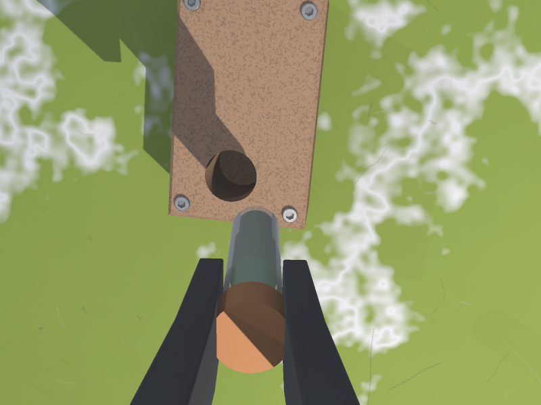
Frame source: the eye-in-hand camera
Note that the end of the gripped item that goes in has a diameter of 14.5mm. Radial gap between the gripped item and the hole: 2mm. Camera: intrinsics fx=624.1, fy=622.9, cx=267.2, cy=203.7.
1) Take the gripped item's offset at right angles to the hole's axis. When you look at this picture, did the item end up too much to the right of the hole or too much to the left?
right
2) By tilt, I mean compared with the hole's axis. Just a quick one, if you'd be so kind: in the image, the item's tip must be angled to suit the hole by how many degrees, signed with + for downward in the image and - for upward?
+6°
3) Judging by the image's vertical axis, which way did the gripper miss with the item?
Down
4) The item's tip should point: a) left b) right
b
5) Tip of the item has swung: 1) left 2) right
1
